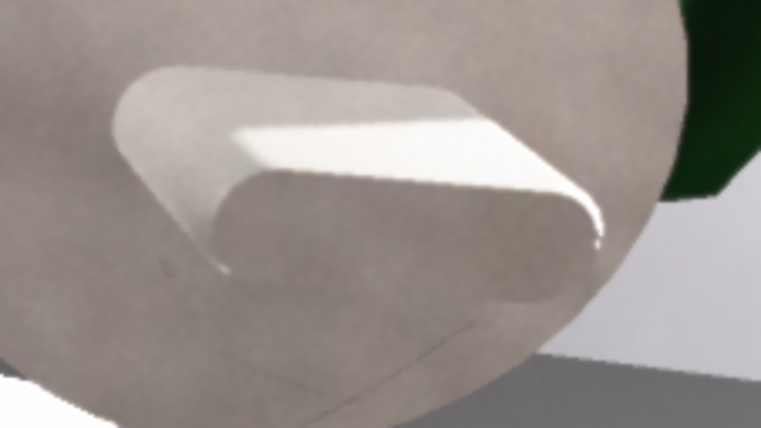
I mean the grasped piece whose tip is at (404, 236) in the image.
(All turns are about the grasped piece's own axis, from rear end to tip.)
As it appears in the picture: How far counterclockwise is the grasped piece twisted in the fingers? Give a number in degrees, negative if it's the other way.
0
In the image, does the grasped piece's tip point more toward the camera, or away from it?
toward
